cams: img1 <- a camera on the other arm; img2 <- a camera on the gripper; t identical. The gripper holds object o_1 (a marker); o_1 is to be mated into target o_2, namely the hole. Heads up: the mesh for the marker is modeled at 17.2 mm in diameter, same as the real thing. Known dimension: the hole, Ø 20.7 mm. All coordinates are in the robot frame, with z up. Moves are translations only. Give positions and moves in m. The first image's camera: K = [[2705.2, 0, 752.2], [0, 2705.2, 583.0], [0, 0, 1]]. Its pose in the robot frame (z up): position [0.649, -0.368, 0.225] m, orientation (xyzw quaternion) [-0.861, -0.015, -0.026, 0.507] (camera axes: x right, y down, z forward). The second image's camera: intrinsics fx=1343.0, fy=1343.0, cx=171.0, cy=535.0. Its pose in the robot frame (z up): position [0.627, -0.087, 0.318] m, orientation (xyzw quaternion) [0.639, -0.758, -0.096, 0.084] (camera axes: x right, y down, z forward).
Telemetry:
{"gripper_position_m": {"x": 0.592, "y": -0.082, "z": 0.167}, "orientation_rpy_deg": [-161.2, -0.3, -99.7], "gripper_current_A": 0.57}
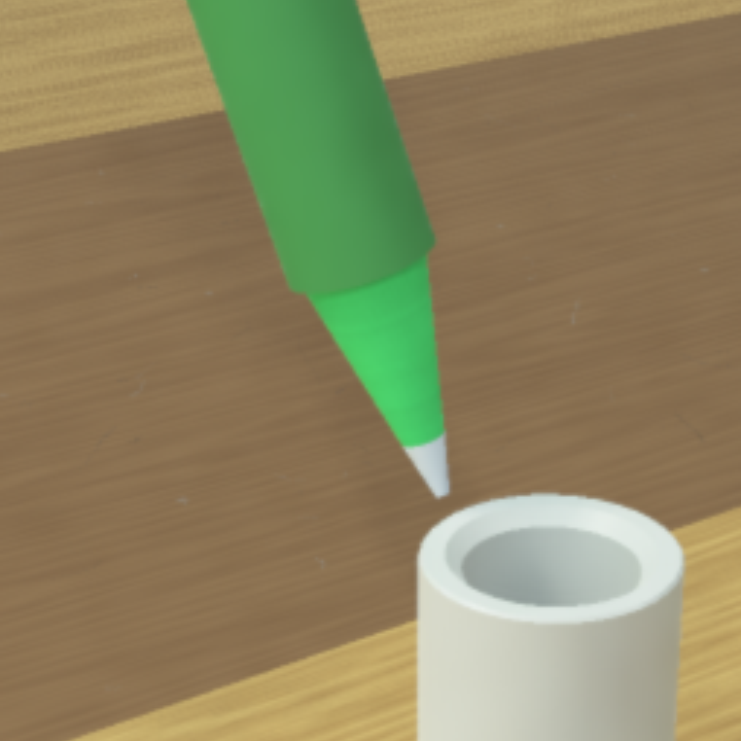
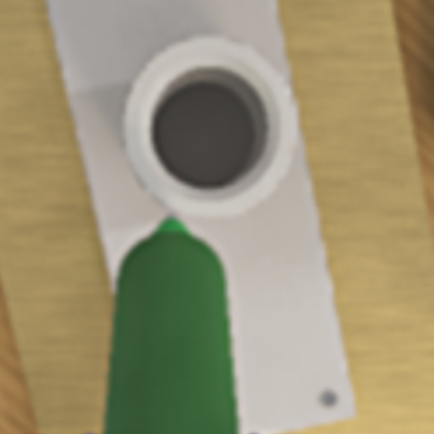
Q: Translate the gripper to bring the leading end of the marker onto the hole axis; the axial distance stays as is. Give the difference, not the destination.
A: {"x": 0.013, "y": -0.009, "z": 0.000}
